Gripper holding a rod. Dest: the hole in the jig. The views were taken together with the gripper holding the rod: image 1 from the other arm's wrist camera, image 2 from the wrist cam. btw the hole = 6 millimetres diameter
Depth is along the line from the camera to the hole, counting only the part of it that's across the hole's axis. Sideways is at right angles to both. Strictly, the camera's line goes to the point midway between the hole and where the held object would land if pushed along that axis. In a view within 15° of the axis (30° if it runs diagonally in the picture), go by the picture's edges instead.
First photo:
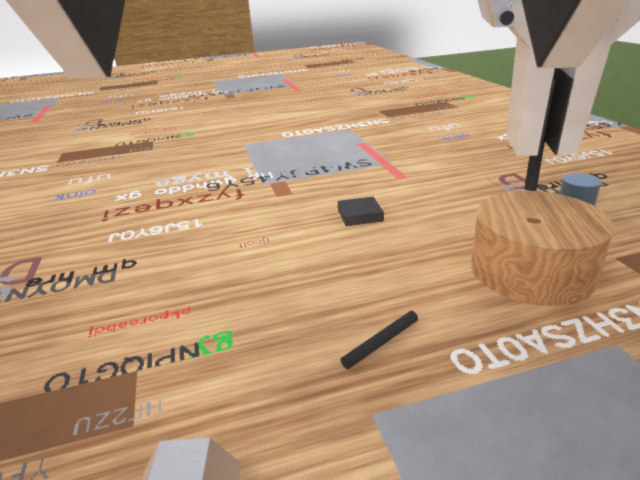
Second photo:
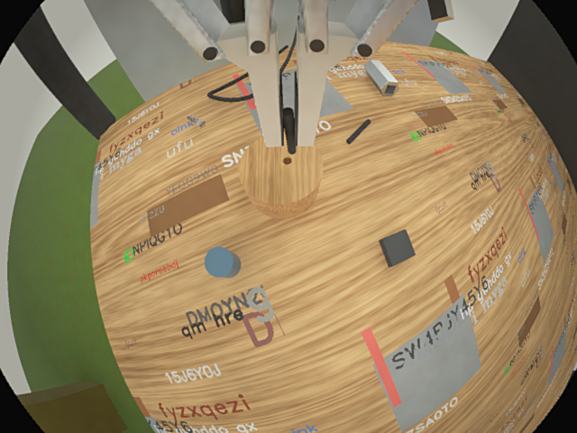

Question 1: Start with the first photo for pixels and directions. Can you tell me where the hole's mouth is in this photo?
(534, 219)
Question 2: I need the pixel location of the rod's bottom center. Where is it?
(530, 189)
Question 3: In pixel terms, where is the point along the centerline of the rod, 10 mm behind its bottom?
(534, 166)
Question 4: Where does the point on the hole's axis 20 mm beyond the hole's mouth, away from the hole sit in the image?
(542, 178)
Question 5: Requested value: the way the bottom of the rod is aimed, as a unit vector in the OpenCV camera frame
[-0.01, 0.94, 0.33]
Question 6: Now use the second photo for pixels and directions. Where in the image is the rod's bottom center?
(292, 150)
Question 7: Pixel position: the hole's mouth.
(287, 160)
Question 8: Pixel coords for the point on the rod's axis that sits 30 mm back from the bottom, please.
(288, 123)
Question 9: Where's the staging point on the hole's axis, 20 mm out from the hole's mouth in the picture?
(286, 141)
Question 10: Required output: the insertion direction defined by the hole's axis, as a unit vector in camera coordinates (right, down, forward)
[0.03, 0.31, 0.95]
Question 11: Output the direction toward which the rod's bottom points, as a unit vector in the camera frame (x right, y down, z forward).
[0.06, 0.12, 0.99]
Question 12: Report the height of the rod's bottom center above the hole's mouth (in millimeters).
14 mm
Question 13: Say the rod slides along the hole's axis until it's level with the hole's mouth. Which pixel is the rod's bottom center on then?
(292, 163)
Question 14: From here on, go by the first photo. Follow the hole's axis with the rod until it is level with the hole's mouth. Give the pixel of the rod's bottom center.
(525, 217)
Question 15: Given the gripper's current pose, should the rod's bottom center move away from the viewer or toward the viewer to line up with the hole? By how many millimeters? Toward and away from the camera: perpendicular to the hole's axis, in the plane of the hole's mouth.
toward, 1 mm
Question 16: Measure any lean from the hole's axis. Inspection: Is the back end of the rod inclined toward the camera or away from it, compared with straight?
The back end is inclined 11° away from the camera.
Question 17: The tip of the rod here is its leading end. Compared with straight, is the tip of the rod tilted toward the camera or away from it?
The tip is tilted 11° toward the camera.
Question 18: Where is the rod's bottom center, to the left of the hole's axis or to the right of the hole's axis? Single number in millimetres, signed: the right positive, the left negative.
-4
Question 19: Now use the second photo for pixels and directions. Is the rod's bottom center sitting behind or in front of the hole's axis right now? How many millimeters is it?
in front, 2 mm
